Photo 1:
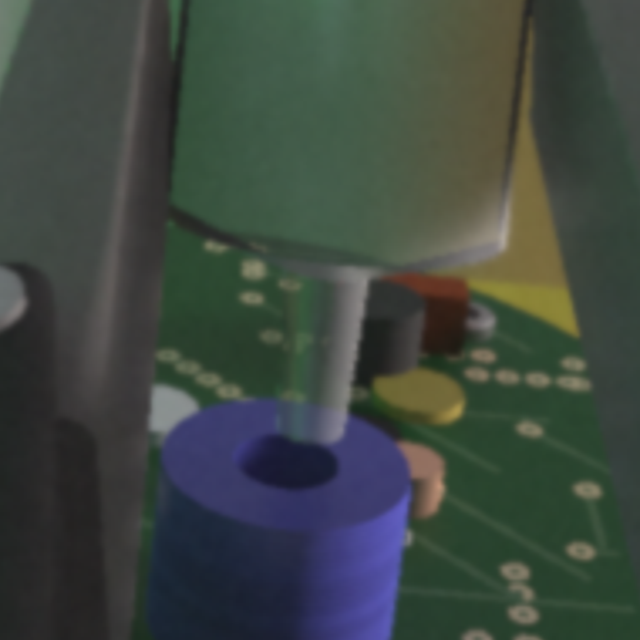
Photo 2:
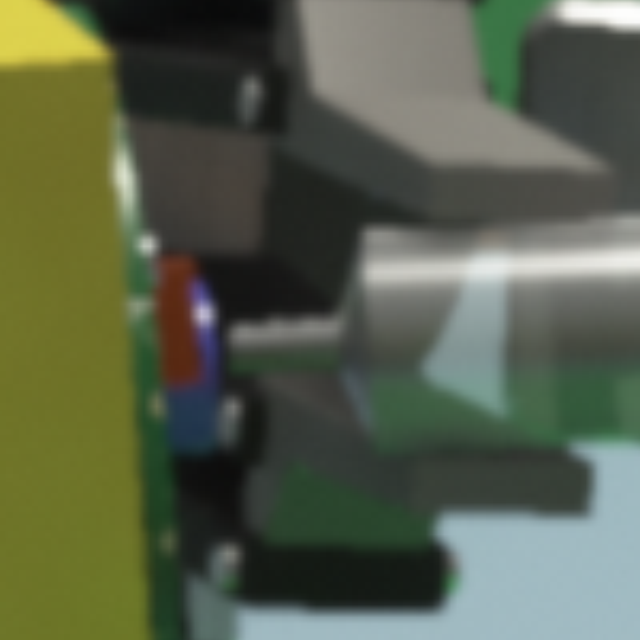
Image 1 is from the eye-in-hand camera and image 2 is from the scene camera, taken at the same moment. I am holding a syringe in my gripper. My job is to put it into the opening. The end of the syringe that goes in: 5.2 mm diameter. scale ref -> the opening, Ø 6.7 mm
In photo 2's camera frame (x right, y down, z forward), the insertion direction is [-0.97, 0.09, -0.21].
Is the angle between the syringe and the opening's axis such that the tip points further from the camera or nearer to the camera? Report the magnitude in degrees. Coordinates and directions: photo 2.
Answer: 11 degrees further
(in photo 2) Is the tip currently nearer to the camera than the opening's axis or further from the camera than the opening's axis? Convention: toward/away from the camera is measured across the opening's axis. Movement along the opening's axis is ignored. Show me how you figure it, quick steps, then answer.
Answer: Photo 2: tip at x=231, y=350, opening at x=204, y=366
Photo 1: tip at x=309, y=432, opening at x=286, y=461
Let g be the gap along the axis, d the offset away from photo 2's camera, and s the offset downward in photo 2
s ≈ -1.3 mm
In photo 2 it looks 2.7 mm out along the axis: 0.99 g - 0.13 d = 2.7
In photo 1 it looks 1.9 mm out along the axis: 0.87 g - 0.49 d + 0.04 s = 1.9
Solving: g = 2.9 mm, d = 1.1 mm
So: Further
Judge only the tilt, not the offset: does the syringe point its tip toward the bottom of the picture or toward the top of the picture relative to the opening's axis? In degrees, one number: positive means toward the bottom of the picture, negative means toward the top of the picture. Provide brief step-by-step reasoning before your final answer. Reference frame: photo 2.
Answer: Tip at x=231, y=350
30 mm back along its center line: x=545, y=335
If it were straight, that would be at x=539, y=327
The difference has a component of 8.5 px toward the bottom of the picture
At about 10.43 px/mm, that's 8.5 / 10.43 = 0.8 mm
Its rear end leans asin(0.8 / 30) = 2° that way, so its tip points toward the top of the picture
So: -2
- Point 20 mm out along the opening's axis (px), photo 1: x=321, y=169
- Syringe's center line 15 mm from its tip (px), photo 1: x=334, y=197
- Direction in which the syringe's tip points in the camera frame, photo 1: [-0.11, 0.99, 0.09]
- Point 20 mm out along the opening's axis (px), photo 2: x=411, y=350
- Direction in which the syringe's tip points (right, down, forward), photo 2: [-1.00, 0.05, -0.03]
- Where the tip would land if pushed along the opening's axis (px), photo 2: x=201, y=352
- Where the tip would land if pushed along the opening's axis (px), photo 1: x=304, y=472
